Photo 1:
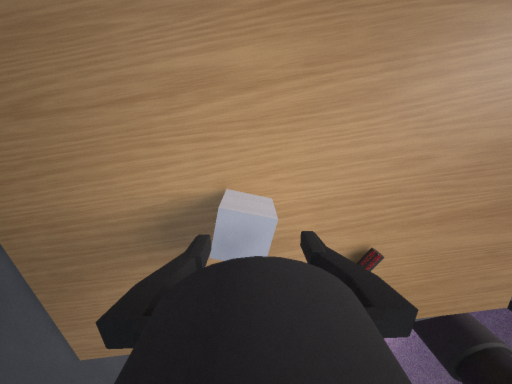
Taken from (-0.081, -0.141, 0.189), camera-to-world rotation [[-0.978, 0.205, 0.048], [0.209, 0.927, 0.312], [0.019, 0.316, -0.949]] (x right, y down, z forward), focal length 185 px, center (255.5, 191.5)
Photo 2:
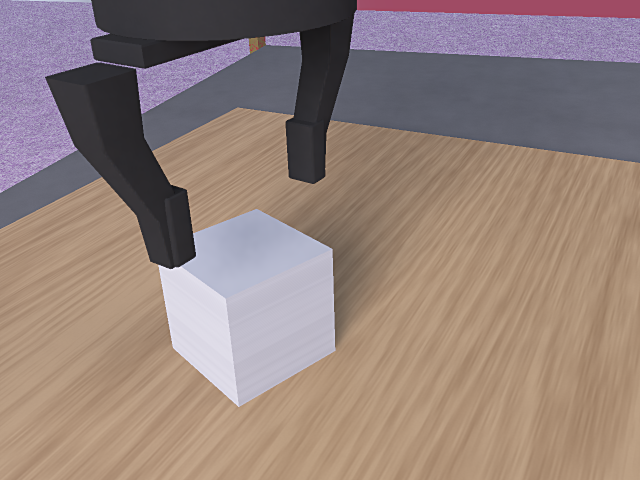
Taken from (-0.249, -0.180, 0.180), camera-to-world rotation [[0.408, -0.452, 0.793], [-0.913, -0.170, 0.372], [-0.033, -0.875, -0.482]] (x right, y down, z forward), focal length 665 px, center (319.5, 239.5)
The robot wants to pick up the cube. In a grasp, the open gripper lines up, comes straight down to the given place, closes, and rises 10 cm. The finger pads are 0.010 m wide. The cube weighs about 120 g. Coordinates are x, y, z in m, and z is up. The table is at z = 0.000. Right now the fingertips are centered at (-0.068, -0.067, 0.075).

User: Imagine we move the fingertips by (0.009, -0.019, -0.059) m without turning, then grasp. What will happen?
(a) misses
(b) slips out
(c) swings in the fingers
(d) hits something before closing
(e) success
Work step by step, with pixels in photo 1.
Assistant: Open fingertips: (209, 193) and (274, 191)
Their height above the table: 0.016 m
Way in: clear.
The fingers overlap it by 0.034 m from their tips.
They meet a corner or a slope.
That's too steep for friction to hold.
Answer: b

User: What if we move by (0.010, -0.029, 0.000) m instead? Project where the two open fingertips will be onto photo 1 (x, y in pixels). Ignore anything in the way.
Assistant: (184, 207) and (279, 204)

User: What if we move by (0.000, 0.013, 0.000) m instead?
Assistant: (216, 256) and (302, 253)
